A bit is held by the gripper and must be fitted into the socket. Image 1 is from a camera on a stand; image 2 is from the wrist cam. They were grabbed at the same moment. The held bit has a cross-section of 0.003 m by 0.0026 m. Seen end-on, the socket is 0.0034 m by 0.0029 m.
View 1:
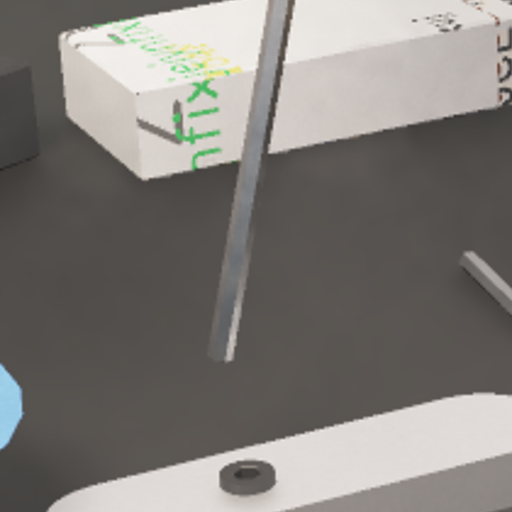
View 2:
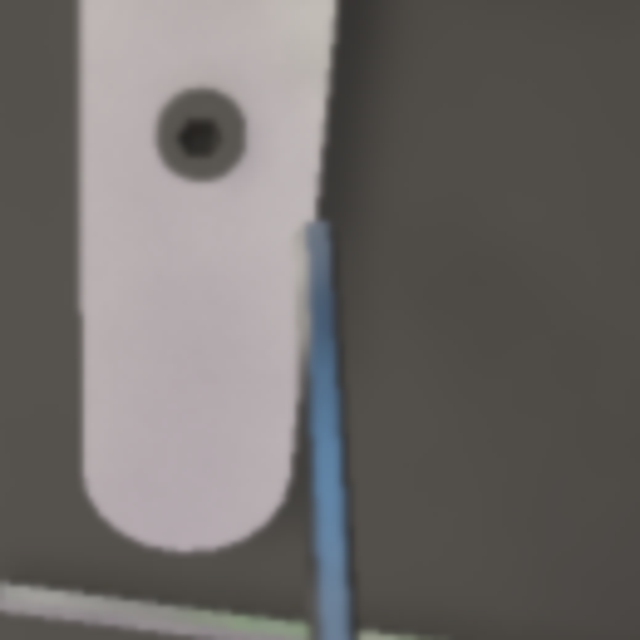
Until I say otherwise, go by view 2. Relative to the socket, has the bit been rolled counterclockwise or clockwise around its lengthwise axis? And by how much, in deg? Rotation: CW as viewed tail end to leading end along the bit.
Can't tell exactly from this view: somewhere between 11° clockwise and 17° counterclockwise. A closer look or another angle would help.
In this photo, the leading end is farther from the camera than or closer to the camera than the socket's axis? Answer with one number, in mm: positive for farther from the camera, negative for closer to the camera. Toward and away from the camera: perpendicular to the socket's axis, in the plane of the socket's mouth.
1.4
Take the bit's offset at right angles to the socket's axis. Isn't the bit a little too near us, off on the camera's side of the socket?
No
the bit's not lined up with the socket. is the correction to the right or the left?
to the left
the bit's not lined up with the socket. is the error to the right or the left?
to the right
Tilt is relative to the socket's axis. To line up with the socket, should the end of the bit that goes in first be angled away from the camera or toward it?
away
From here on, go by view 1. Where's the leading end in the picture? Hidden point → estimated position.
[219, 359]
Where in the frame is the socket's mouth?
[247, 472]
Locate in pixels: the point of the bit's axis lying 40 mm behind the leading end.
[277, 26]
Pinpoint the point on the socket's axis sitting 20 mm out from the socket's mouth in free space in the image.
[235, 315]
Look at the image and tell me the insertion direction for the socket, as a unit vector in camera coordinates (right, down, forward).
[0.09, 0.90, 0.43]
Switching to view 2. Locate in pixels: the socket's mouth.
[201, 140]
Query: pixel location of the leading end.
[315, 232]
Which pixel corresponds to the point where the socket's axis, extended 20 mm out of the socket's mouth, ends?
[199, 286]
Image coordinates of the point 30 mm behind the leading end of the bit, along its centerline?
[331, 600]
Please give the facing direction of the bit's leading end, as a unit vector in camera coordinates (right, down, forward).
[0.00, -0.86, 0.52]
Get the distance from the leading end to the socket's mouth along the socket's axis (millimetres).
11.4 mm
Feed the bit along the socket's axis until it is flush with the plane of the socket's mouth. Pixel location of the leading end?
[308, 153]
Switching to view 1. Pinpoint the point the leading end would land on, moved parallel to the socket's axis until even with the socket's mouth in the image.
[226, 445]
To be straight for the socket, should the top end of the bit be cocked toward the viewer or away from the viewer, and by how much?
Toward the viewer, 6°
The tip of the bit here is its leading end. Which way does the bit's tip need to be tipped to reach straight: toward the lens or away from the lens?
Away from the lens, by 6°.
